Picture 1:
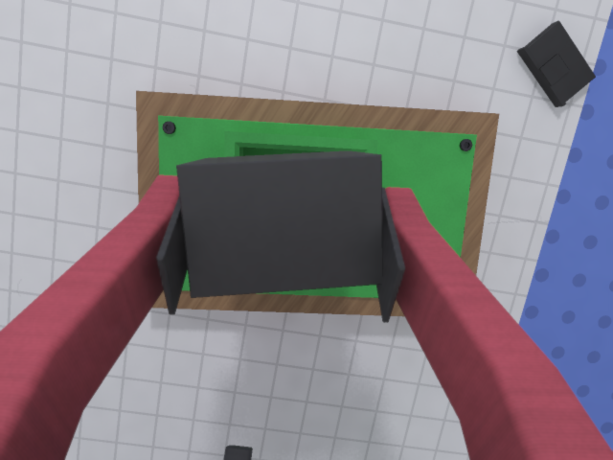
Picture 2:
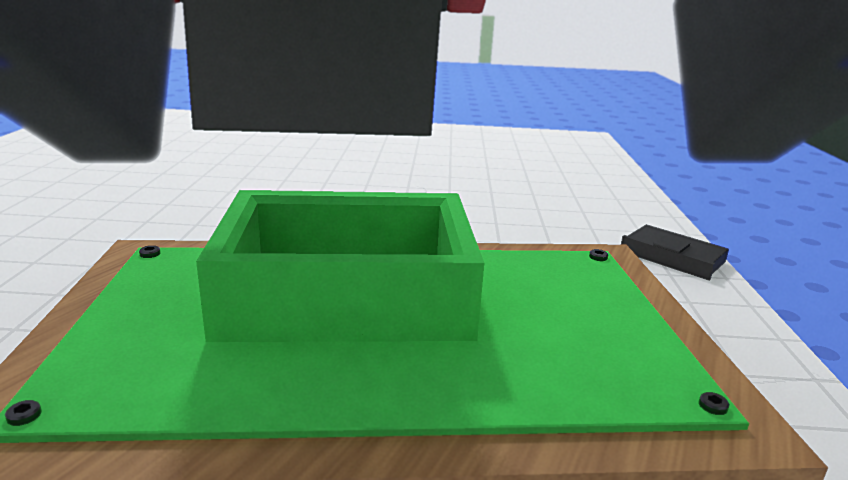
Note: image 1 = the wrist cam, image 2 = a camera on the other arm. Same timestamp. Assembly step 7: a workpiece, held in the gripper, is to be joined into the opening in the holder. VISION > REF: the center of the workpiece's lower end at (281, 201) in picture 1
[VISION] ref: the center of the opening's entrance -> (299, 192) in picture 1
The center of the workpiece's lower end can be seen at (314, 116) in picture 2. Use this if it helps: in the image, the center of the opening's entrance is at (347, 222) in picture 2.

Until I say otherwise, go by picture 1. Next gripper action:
Roll the workpiece 6 degrees clockwise, as seen from its back end. Move the workpiece 8.0 mm to the right. Then slide it straight in.

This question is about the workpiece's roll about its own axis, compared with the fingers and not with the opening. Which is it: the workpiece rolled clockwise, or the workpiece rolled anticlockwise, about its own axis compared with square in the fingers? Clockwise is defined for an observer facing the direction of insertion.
Anticlockwise

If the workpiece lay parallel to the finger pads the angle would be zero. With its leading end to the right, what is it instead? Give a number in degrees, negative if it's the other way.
-2
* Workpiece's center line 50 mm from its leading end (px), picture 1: (284, 226)
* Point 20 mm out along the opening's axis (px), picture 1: (300, 198)
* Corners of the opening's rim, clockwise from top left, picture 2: (256, 197), (440, 199), (455, 251), (230, 249)
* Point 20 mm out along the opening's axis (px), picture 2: (346, 151)
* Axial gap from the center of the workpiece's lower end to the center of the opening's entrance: 29.1 mm
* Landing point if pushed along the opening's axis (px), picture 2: (317, 222)
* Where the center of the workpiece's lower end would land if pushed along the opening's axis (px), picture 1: (281, 192)
